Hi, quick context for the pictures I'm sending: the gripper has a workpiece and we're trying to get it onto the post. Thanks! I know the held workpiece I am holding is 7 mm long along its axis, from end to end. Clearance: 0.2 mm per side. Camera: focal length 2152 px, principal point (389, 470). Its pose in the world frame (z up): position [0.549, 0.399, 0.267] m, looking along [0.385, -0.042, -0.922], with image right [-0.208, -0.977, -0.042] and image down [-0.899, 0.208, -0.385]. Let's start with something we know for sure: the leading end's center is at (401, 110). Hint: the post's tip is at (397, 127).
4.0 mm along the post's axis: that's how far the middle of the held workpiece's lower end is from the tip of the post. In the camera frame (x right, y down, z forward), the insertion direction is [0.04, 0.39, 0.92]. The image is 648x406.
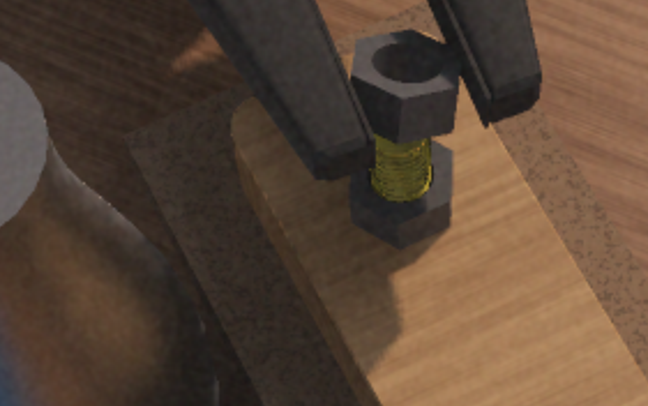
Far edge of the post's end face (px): (395, 101)
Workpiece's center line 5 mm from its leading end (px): (405, 75)
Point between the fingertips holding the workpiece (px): (431, 134)
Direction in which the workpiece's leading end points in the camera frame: [-0.09, 0.71, 0.70]
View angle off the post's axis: 32 deg
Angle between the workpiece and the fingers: 67 deg
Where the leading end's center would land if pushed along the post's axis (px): (403, 128)
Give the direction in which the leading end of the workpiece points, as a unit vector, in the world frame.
[-0.35, 0.20, -0.91]
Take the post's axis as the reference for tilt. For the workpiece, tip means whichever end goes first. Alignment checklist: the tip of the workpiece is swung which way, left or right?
left
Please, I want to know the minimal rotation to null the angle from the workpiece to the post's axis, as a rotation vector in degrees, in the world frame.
[-12, -21, 0]
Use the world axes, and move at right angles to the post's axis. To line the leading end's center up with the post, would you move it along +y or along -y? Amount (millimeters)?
+y, 0.6 mm
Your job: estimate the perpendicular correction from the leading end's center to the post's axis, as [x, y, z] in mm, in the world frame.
[0.2, 0.6, 0.0]
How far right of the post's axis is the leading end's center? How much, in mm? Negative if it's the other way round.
0.7
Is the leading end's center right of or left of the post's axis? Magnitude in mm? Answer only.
Right, 0.7 mm
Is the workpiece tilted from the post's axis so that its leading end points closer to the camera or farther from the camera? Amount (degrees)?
Closer, 23 deg
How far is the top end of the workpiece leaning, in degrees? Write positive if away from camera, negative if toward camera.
+23°
